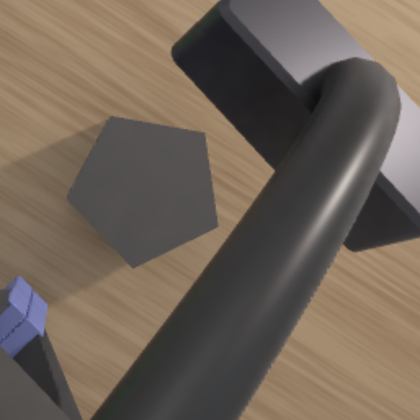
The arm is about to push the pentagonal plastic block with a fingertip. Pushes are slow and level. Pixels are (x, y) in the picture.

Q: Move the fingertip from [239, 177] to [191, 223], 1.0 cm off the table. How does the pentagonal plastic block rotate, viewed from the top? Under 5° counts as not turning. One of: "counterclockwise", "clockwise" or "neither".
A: clockwise
